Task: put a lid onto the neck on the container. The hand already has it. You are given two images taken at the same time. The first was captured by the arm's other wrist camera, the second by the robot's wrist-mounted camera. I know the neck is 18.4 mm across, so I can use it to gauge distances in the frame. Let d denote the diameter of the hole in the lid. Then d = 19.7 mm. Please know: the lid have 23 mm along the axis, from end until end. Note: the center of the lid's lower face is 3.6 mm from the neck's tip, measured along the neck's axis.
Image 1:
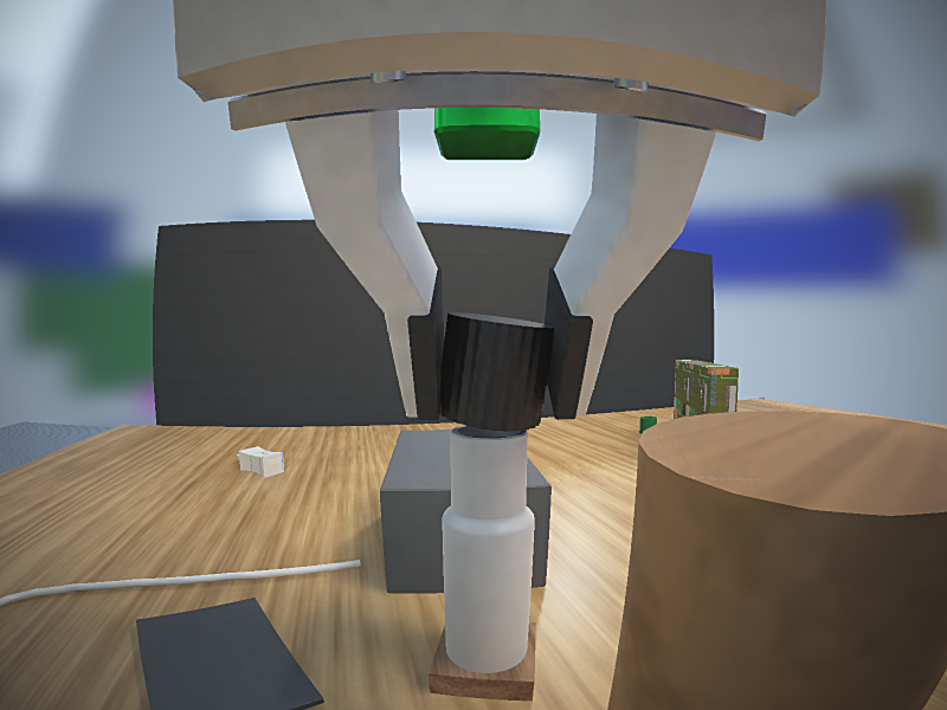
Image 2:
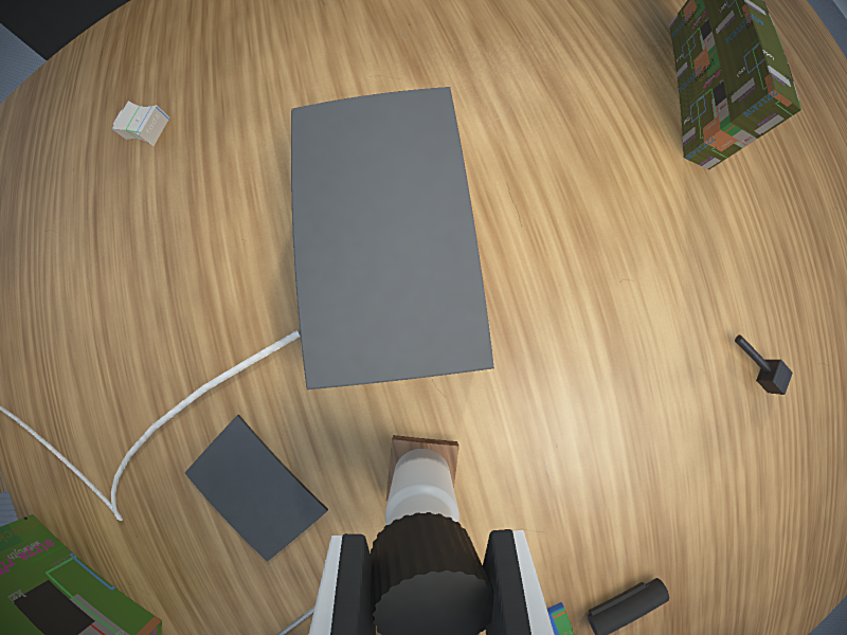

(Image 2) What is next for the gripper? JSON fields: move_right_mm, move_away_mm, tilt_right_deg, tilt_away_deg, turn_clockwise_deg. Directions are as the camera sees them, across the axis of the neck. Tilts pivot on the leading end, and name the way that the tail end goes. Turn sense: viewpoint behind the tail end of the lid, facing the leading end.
{"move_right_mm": 0.1, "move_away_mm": 1.7, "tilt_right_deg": -7, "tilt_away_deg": -6, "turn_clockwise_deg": 0}
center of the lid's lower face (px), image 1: [488, 414]
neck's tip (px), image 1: [489, 430]
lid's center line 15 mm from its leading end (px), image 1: [497, 353]
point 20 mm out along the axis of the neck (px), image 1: [489, 346]
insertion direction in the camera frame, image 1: [0.00, 1.00, 0.03]
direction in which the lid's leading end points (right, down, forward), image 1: [-0.13, 0.98, 0.14]
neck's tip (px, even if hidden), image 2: [422, 552]
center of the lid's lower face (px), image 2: [421, 553]
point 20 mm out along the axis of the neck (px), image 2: [422, 596]
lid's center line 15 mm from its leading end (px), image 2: [430, 591]
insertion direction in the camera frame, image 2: [0.00, 0.07, 1.00]
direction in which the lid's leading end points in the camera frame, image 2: [-0.13, -0.04, 0.99]
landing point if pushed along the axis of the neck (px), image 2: [421, 546]
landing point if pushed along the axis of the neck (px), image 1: [488, 428]
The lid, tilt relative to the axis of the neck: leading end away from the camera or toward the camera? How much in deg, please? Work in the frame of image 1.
6° away
